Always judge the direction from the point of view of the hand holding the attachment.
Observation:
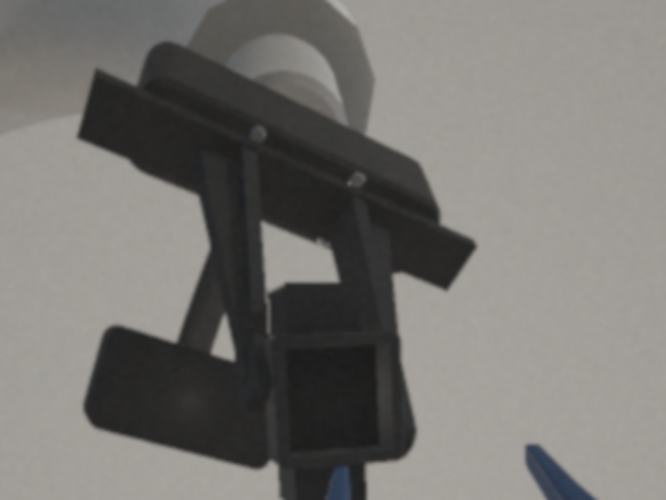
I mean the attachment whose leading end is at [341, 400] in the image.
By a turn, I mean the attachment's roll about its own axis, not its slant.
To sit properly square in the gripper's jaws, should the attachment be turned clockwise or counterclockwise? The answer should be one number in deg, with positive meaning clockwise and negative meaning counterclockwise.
-20

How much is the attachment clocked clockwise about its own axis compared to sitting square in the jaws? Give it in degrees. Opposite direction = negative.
20
